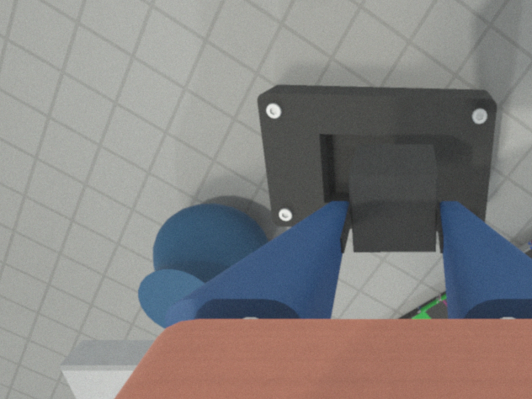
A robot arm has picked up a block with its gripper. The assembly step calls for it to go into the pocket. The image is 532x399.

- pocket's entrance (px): x=357, y=170
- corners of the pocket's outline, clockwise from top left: x=319, y=133, x=394, y=135, x=393, y=204, x=324, y=202
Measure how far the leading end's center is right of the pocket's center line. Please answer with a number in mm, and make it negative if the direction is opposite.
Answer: 12.6
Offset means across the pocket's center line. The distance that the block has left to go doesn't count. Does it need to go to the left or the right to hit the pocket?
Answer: left
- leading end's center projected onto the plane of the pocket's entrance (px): x=399, y=156
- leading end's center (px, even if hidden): x=395, y=178
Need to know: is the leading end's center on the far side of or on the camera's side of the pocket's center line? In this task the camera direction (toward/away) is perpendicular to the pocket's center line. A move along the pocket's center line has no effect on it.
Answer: camera's side
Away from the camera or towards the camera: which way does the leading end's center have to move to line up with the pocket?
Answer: away
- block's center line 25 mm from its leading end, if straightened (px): x=390, y=214
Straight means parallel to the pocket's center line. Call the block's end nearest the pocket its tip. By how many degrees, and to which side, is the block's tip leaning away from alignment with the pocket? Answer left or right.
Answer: 2 degrees, left
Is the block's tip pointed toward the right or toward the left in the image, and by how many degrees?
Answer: Toward the left, 2°
